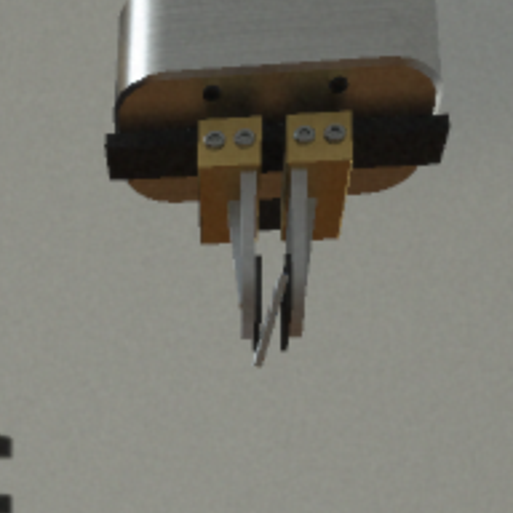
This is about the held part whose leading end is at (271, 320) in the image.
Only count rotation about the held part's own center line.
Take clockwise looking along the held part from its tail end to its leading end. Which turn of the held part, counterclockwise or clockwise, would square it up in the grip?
Clockwise

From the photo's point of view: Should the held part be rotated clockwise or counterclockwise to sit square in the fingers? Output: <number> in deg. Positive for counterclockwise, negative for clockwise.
15

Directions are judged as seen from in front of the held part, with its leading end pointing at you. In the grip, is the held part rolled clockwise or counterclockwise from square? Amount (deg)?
15° clockwise
